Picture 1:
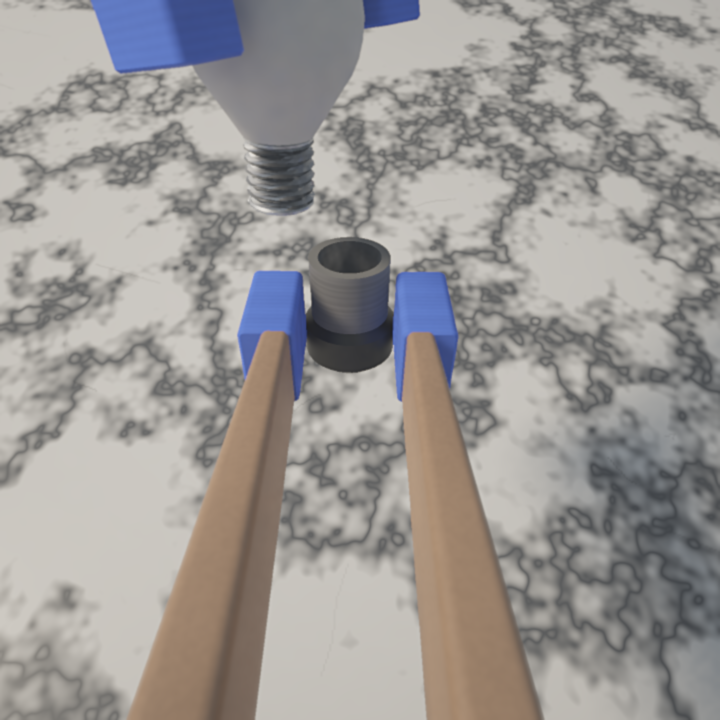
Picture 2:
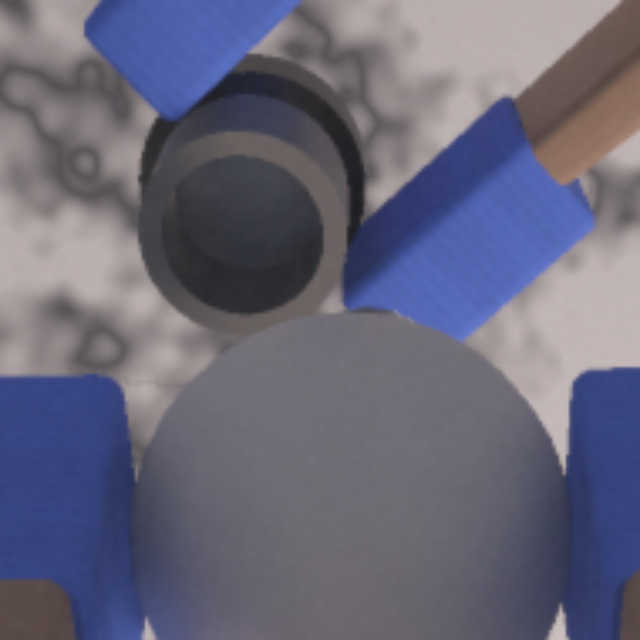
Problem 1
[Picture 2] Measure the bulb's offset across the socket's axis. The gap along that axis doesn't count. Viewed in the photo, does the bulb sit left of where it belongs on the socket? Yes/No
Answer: No
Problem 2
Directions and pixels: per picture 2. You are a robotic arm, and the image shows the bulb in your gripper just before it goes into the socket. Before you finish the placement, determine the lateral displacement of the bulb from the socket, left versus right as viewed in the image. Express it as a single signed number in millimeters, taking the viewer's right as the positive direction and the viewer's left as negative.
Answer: +10.5 mm
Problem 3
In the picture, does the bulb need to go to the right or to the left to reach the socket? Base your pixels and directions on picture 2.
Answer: It needs to go to the left.
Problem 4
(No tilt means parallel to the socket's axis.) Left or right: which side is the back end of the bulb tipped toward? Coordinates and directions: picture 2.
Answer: Left
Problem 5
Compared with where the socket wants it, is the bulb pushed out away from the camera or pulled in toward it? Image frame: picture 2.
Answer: Pushed out
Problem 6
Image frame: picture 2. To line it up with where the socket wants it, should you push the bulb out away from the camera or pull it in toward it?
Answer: Pull in
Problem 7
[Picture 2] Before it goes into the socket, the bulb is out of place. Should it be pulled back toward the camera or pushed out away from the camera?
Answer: Pulled back
